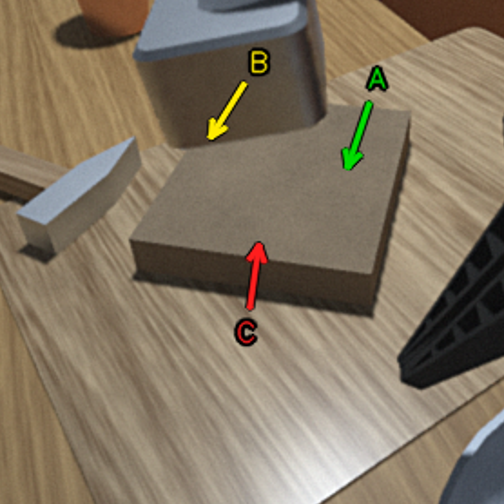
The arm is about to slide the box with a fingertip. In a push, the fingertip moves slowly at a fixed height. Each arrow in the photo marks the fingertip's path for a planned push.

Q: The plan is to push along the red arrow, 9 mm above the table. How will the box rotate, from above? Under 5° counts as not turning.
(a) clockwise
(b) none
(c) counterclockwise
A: b
